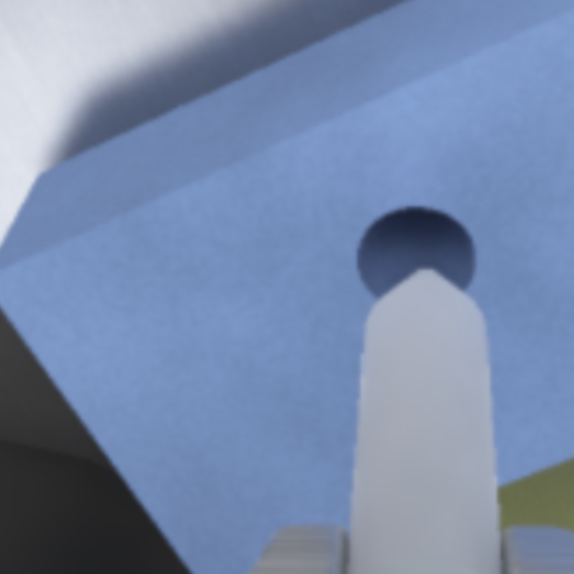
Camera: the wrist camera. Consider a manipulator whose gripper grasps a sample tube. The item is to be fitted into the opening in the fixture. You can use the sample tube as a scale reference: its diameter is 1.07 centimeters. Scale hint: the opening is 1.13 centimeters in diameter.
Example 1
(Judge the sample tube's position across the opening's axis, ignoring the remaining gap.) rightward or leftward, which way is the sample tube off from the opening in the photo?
rightward
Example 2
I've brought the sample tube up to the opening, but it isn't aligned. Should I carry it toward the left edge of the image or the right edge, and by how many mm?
The left edge, 0.9 mm
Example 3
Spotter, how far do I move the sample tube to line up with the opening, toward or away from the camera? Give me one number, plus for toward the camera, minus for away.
+1.1 mm
